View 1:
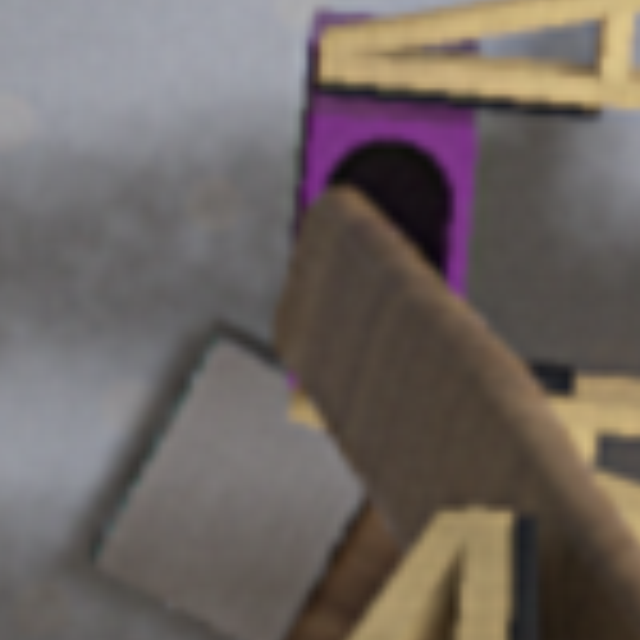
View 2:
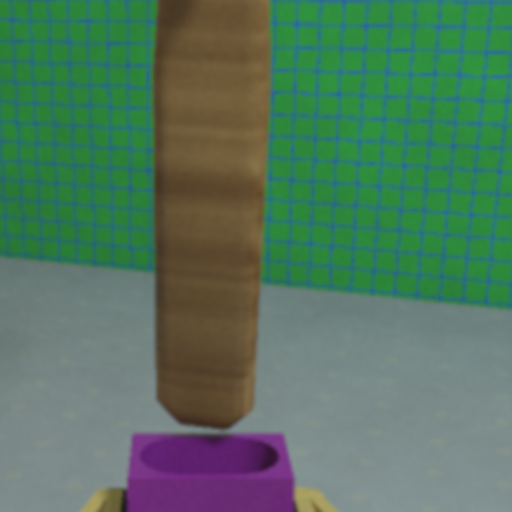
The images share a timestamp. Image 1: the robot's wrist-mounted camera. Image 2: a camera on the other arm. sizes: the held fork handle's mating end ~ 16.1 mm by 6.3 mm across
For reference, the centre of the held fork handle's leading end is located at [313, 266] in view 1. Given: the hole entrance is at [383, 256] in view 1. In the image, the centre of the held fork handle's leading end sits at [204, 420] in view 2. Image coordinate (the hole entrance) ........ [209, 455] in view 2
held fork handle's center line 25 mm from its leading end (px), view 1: [369, 338]
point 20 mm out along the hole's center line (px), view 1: [382, 310]
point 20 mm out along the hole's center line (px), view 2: [210, 335]
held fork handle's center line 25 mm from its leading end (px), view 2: [206, 286]
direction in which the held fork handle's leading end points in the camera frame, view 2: [0.00, 0.90, 0.44]
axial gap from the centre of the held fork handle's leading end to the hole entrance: 2.9 mm
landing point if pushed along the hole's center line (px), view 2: [204, 437]
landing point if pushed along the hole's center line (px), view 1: [314, 258]
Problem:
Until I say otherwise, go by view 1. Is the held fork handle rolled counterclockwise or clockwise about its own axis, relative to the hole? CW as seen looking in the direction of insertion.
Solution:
clockwise
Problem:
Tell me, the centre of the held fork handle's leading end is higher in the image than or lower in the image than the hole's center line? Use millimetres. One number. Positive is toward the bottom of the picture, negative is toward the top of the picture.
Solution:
+0.1
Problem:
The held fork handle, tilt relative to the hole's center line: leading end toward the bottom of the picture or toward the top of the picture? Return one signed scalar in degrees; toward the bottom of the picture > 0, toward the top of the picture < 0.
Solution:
-1
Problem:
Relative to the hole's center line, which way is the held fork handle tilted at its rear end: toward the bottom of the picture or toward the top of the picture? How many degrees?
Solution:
1° down
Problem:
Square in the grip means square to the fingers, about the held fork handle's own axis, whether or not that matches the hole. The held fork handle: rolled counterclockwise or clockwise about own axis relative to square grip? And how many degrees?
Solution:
17° clockwise
